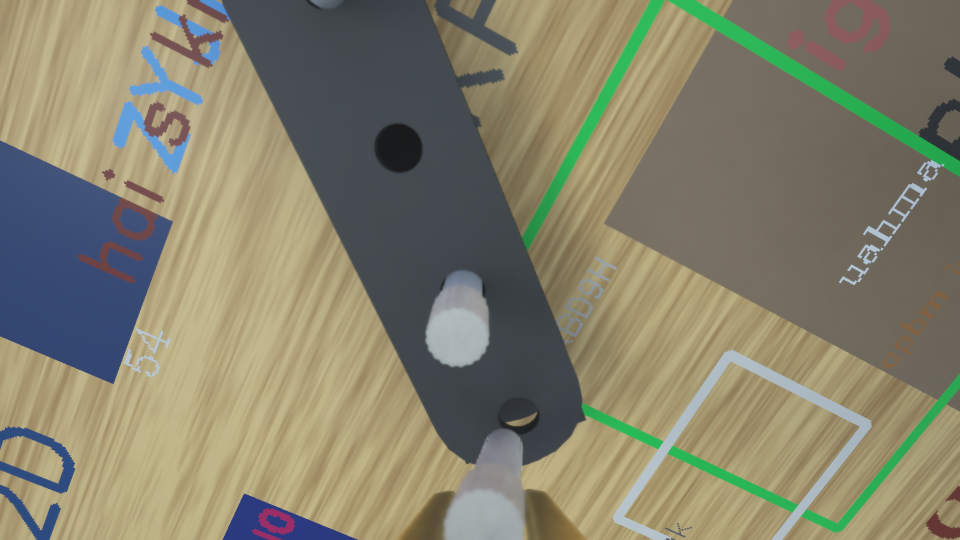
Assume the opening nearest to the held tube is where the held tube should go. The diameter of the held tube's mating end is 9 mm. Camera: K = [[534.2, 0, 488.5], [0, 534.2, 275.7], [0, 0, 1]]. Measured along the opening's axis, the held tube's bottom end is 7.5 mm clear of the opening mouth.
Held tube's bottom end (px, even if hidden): x=503, y=447
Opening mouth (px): x=518, y=416
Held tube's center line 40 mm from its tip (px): x=488, y=507
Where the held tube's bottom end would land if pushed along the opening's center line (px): x=502, y=429
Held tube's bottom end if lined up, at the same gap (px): x=520, y=433

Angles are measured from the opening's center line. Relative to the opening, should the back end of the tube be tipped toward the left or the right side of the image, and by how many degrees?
Toward the right side, 4 degrees

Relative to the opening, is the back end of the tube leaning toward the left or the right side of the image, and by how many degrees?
Toward the left side, 4 degrees

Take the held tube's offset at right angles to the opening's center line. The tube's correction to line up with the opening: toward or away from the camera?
Toward

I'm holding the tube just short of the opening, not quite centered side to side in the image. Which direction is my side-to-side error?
Leftward.

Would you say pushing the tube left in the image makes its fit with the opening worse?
Yes

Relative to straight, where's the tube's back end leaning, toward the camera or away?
It's leaning toward the camera.
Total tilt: 21°
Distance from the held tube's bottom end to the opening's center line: 5.4 mm
